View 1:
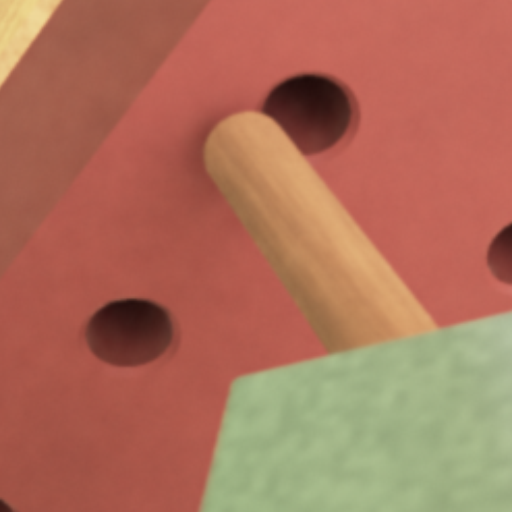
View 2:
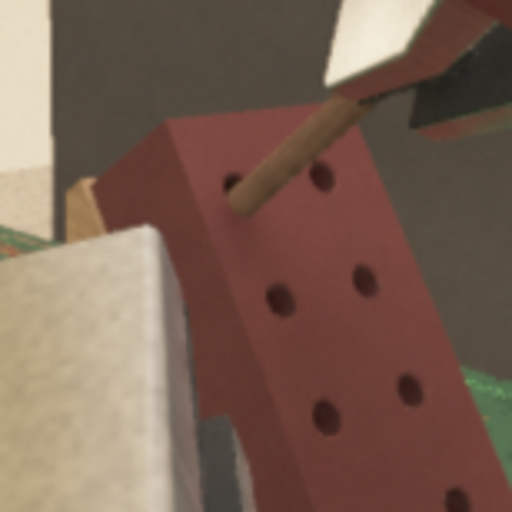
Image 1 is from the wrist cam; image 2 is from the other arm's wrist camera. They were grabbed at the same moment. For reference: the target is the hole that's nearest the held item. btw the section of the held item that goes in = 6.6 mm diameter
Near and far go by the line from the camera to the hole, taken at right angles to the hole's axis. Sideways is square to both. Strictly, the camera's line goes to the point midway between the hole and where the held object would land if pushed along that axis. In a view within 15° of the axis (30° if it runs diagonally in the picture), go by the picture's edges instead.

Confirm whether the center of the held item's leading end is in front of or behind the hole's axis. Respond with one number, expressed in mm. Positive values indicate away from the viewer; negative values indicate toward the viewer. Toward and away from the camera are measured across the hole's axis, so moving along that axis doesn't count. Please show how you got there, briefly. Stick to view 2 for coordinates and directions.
View 2: tip at [240, 203], hole at [239, 190]
View 1: tip at [245, 151], hole at [307, 120]
Let g be the gap along the axis, d the offset away from view 2's camera, and s the offset downward in view 2
s ≈ 2.5 mm
In view 2 it looks -1.4 mm out along the axis: 0.71 g + 0.7 d - 0.01 s = -1.4
In view 1 it looks -5.4 mm across the axis (right is positive): 0.81 d - 0.58 s = -5.4
Solving: g = 2.9 mm, d = -4.9 mm
=> -4.9
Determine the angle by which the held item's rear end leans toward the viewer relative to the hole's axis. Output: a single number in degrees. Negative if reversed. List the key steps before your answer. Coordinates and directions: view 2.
If it were straight, the held item would be seen about 45° from end-on
It's seen about 54° from end-on
Its rear end leans 54 - 45 = 9° away from the viewer, so its tip points toward the viewer
=> -9
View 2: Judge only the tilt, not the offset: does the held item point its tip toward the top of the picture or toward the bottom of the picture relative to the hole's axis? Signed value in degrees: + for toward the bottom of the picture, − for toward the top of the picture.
6
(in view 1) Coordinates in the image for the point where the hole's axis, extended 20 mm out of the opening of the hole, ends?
[356, 257]
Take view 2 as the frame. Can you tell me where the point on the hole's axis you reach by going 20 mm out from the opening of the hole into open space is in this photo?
[300, 147]
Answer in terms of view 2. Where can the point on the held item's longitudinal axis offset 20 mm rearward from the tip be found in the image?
[303, 147]
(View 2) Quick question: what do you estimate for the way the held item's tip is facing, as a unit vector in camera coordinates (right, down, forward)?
[-0.49, 0.51, 0.71]
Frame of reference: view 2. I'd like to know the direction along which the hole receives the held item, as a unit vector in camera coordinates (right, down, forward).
[-0.47, 0.36, 0.81]
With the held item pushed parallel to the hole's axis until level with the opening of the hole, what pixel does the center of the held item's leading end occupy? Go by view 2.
[232, 209]
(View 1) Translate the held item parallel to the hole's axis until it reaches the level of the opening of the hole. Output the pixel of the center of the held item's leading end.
[240, 133]
